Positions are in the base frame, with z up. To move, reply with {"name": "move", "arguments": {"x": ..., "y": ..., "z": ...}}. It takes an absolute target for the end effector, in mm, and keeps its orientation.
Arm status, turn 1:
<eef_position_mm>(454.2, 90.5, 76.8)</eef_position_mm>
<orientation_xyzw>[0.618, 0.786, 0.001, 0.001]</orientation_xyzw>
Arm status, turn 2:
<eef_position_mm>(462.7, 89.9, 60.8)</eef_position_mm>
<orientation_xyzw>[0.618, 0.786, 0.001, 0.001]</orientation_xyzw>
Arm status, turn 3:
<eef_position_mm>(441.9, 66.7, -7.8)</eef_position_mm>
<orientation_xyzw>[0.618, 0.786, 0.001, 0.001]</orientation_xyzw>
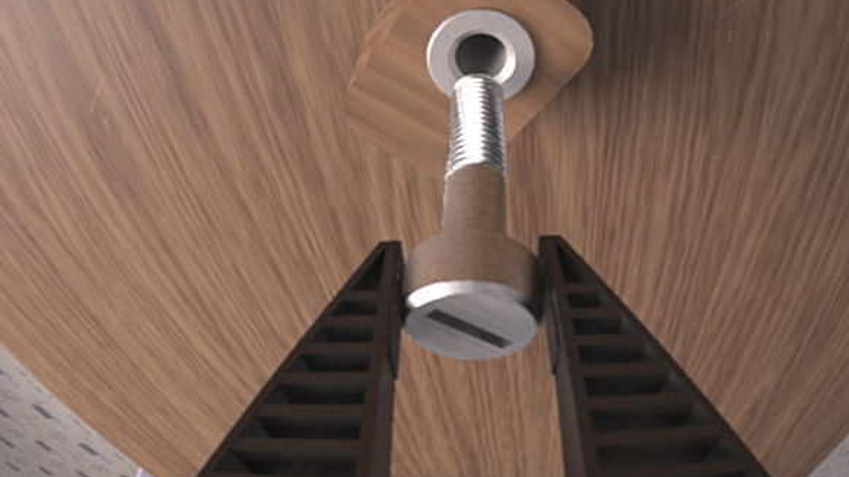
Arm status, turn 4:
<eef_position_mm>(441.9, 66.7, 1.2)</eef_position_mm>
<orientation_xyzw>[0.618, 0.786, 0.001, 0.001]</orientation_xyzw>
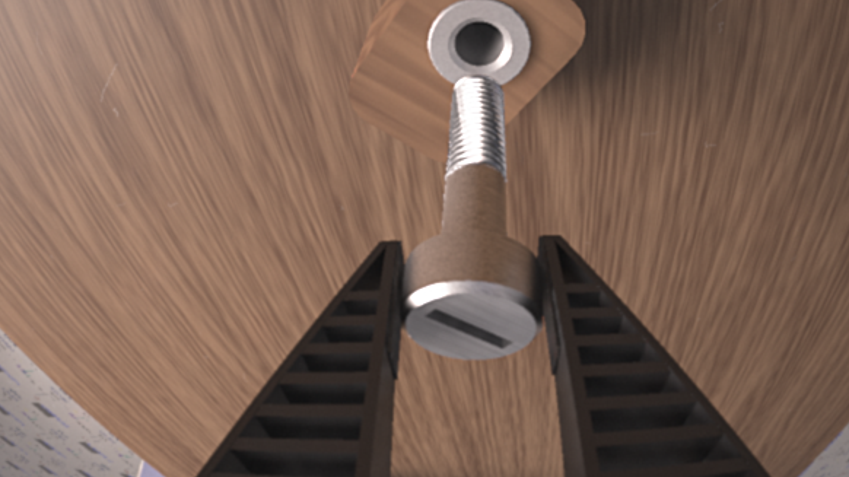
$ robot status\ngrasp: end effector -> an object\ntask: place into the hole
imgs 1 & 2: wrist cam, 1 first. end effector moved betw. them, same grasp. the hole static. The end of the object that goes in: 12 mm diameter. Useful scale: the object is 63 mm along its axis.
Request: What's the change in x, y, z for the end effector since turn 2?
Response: (-20.8, -23.2, -59.6)
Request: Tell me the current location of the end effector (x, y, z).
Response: (441.9, 66.7, 1.2)
